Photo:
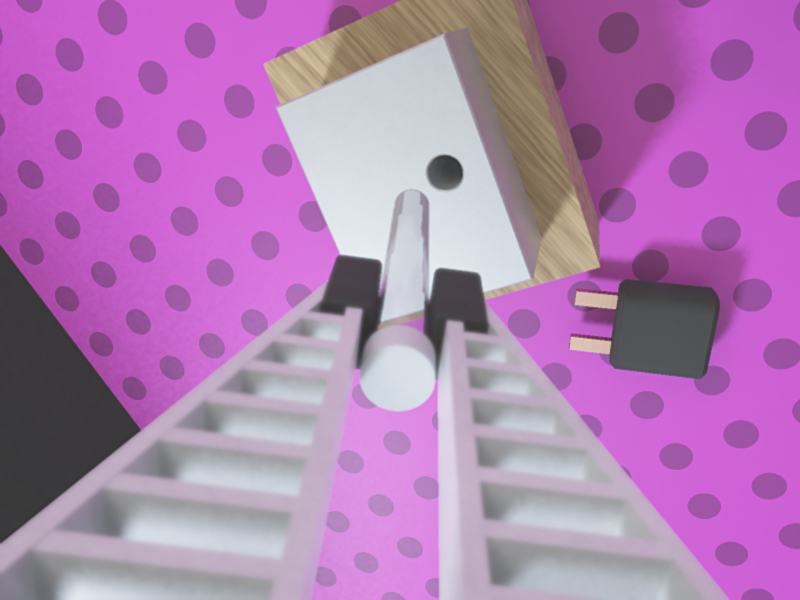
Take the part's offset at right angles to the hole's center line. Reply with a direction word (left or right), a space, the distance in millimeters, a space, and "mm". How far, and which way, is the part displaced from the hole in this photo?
left 2.4 mm
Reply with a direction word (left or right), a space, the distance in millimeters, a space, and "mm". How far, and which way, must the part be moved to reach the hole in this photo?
right 2.4 mm
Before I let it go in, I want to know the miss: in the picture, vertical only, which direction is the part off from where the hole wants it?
Down
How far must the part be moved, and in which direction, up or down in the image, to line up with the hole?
1.1 mm up
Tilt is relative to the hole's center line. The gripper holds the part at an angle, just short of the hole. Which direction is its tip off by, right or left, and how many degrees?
Left, 12 degrees
